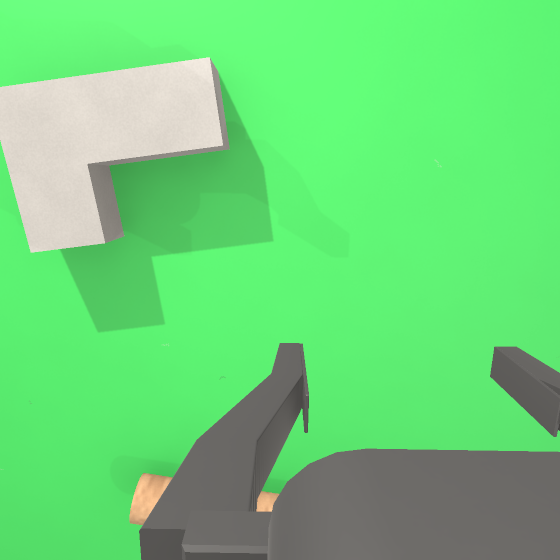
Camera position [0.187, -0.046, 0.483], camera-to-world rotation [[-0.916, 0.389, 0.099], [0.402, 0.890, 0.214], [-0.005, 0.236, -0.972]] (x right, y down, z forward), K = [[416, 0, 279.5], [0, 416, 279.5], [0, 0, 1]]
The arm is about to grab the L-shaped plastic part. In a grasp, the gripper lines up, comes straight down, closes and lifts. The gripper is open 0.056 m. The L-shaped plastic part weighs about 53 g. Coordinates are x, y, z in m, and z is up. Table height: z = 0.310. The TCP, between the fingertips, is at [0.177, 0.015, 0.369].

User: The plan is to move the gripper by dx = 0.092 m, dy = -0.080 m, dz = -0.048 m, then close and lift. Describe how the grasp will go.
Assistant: It's held firmly, and lifts cleanly.

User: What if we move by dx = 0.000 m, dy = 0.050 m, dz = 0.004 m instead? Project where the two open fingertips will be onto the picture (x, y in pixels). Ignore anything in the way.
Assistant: [365, 500] and [545, 503]

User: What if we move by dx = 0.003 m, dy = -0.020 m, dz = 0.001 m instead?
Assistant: [265, 304] and [462, 307]
